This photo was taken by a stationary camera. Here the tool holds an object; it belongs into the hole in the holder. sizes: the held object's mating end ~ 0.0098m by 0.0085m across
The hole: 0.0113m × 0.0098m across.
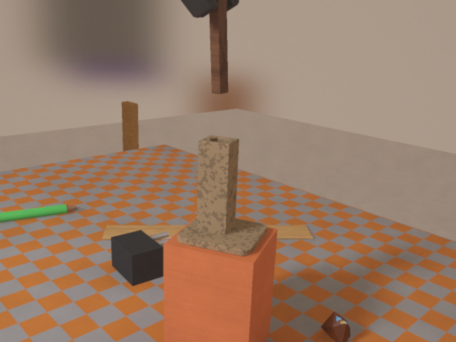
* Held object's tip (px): (219, 92)
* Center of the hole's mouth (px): (219, 139)
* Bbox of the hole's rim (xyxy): [209, 137, 228, 141]
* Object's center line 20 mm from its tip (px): (218, 52)
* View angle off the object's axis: 76°
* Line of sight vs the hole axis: 77°
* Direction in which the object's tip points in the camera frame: [0.02, 0.92, 0.40]
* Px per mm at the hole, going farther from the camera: 0.4
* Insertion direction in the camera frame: [-0.04, 0.96, 0.29]
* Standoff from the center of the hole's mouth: 25.8 mm
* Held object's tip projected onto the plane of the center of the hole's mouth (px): (218, 141)
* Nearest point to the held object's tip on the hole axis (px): (220, 91)

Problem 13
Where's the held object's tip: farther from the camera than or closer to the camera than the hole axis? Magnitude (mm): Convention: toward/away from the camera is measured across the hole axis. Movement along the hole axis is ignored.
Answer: Can't tell exactly from this view: somewhere between 7.0 mm closer and 3.0 mm farther. I'd look again from closer, or from another side.

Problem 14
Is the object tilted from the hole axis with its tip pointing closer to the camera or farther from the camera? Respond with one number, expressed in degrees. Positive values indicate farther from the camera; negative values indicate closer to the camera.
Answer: 7

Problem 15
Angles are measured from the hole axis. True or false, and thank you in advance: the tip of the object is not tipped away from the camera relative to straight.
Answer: False
